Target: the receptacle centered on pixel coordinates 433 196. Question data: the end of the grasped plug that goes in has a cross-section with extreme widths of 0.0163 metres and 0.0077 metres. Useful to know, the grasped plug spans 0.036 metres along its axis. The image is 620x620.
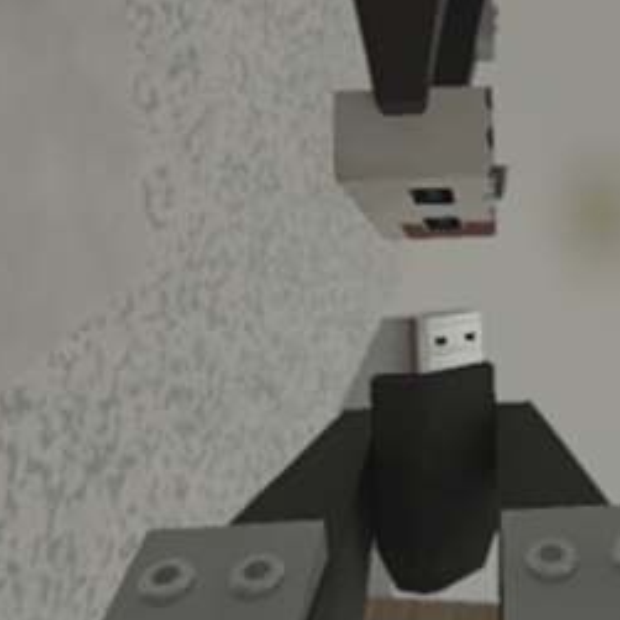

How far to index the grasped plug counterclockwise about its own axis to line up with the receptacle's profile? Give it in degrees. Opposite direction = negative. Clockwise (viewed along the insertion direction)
-32

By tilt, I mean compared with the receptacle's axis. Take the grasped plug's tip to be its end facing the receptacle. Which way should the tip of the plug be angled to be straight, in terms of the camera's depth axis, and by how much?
Away from the camera, 6°

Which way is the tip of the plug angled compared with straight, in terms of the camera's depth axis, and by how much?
Toward the camera, 6°

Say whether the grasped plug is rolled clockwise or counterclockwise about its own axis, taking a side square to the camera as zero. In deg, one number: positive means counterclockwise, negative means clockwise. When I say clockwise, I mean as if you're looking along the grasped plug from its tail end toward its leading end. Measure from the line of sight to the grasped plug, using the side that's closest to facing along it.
36

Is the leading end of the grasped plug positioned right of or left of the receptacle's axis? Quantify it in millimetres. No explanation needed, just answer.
left, 0.5 mm

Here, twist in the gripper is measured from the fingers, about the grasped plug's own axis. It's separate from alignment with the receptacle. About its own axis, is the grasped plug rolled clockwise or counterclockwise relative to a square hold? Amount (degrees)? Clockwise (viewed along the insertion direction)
counterclockwise, 32°

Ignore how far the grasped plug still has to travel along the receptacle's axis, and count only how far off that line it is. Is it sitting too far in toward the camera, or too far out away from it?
Too far in toward the camera

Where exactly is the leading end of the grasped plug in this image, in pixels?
(432, 313)

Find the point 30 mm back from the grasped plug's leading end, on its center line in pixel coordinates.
(440, 532)

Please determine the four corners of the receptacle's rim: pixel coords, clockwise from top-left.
(407, 188), (452, 186), (456, 204), (415, 205)

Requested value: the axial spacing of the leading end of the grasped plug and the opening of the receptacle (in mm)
24.3 mm

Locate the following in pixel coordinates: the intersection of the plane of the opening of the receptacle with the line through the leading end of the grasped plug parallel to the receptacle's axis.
(429, 148)

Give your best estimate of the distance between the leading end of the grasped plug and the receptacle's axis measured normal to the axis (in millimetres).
36.2 mm
